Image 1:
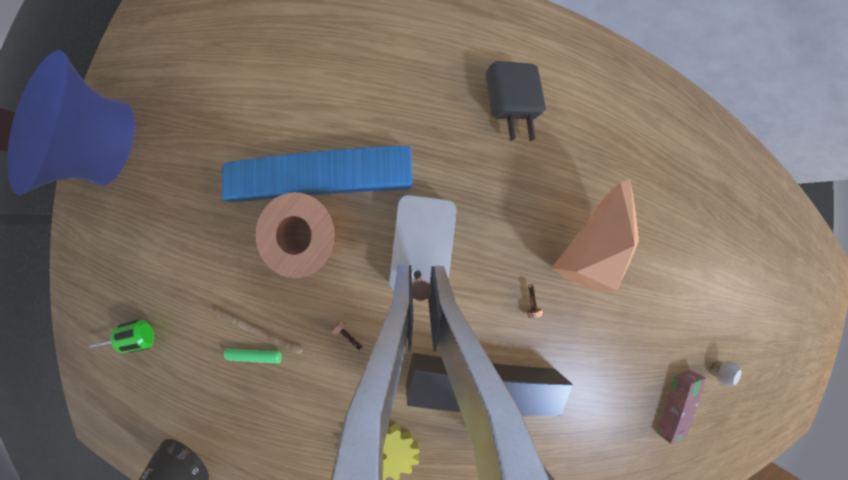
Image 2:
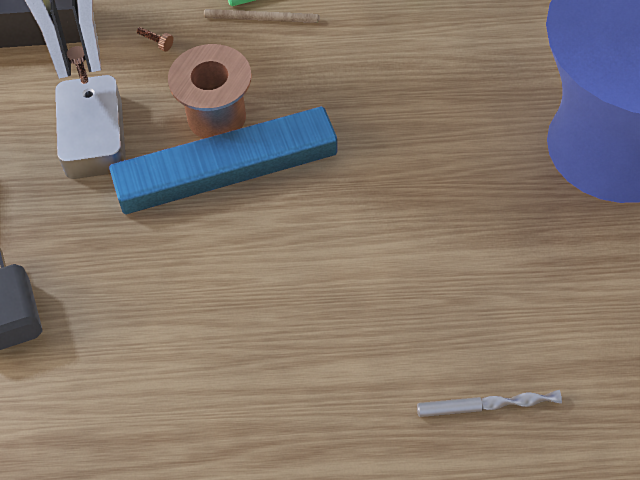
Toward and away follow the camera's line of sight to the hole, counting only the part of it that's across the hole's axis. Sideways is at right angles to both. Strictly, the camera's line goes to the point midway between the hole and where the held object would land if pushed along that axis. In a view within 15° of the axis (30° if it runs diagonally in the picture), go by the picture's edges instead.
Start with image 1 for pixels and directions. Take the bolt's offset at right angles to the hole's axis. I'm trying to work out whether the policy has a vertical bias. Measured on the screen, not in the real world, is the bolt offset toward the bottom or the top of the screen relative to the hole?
Bottom
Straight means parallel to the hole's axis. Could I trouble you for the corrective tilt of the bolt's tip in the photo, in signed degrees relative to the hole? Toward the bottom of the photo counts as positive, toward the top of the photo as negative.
+4.7°
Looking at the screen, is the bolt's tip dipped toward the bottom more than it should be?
No
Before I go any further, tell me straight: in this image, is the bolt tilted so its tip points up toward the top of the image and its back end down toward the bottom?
Yes
